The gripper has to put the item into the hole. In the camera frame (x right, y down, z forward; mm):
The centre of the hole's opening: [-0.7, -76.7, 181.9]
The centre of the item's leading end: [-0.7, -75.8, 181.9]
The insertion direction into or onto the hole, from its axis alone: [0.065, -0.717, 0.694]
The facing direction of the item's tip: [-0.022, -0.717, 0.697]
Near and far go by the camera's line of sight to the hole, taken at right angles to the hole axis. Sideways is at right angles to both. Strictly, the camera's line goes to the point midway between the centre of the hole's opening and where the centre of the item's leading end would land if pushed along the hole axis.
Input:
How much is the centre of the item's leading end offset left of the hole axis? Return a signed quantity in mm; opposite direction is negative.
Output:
-0.2
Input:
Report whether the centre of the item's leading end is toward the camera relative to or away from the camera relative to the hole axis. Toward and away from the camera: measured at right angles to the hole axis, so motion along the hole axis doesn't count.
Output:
away
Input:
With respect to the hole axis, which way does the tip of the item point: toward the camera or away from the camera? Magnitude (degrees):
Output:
away, 1°
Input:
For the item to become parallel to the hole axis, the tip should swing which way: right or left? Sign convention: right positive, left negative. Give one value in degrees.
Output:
5
